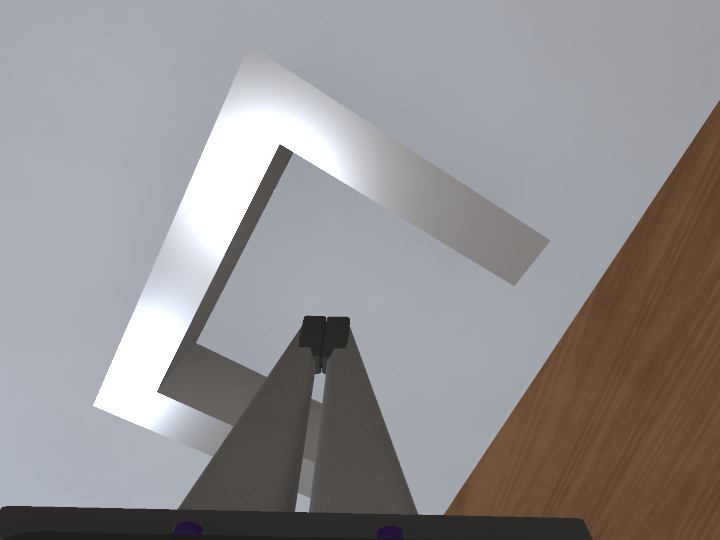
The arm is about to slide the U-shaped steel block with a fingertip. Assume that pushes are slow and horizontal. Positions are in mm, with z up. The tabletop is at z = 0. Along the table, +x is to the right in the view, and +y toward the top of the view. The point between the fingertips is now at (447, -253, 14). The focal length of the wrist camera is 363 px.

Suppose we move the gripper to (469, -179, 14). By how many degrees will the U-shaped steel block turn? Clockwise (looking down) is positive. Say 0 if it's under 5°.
-10
